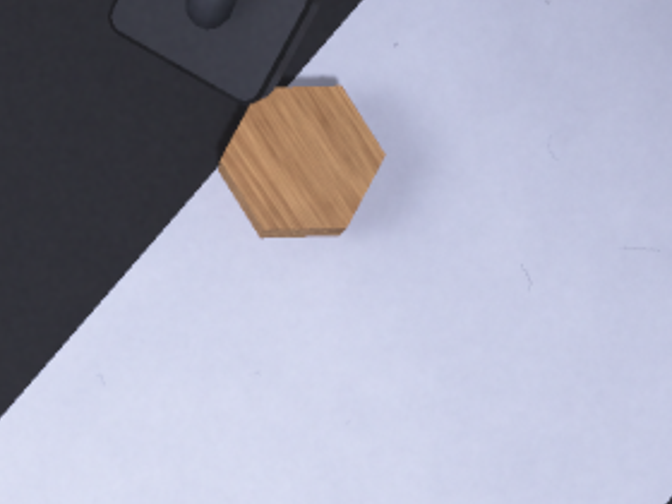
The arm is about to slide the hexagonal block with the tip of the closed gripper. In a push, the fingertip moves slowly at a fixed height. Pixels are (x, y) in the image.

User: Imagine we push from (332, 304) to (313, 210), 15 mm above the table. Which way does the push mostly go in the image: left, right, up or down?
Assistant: up

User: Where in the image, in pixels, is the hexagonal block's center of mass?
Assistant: (300, 163)

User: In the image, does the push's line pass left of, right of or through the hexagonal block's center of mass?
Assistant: Through it

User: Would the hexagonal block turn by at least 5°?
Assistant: No.
